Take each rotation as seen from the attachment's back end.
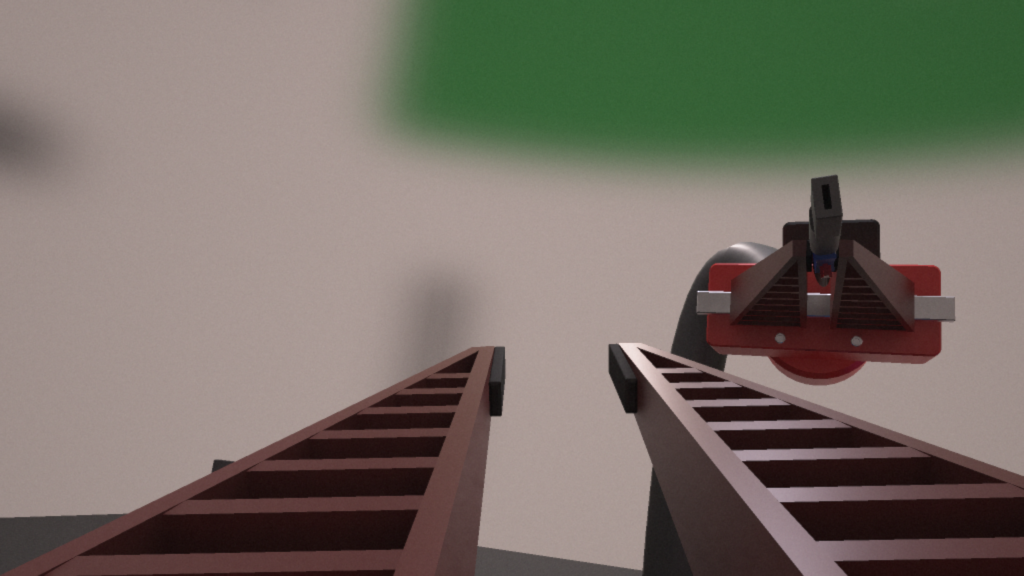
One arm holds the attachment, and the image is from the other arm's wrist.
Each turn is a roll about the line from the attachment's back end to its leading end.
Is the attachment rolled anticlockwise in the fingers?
No
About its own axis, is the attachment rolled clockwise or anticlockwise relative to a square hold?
Clockwise
